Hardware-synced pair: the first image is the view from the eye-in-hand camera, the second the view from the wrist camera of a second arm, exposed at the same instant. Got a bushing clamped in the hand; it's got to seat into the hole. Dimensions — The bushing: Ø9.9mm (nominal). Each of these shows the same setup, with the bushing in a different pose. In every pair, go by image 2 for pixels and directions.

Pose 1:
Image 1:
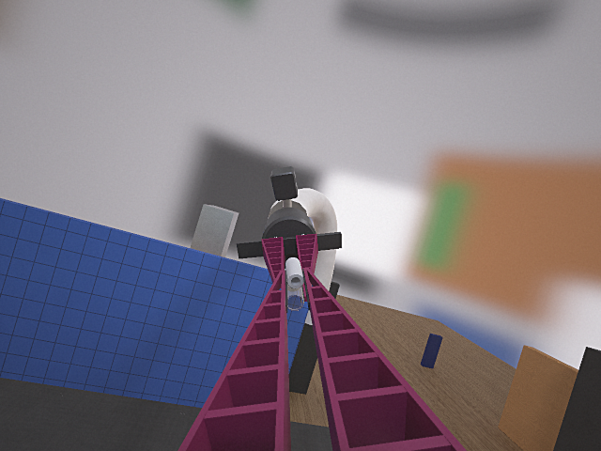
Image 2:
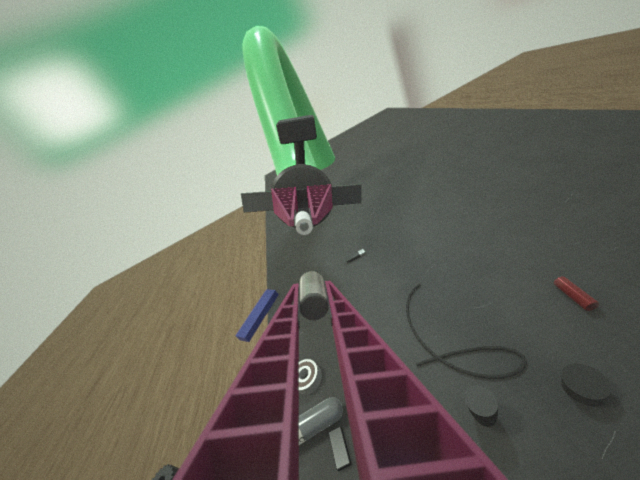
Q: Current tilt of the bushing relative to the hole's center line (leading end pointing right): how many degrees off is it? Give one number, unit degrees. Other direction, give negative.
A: 2

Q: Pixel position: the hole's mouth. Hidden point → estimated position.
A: [311, 281]

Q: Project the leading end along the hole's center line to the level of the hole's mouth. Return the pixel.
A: [304, 228]

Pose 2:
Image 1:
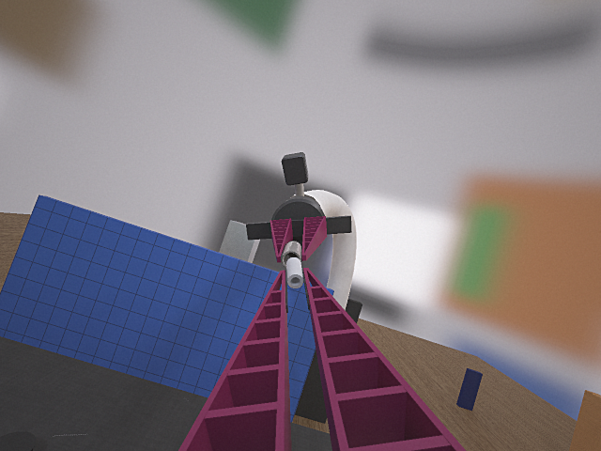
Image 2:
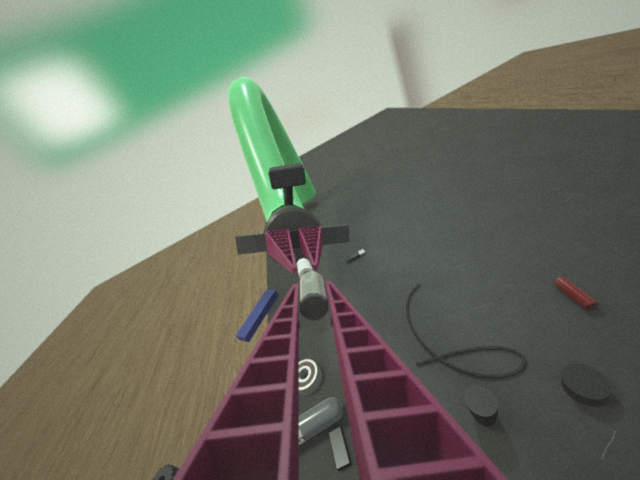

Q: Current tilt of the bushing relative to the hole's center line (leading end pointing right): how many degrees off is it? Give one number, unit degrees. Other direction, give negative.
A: 6

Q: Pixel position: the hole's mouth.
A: [311, 281]

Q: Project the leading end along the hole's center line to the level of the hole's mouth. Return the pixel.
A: [307, 281]
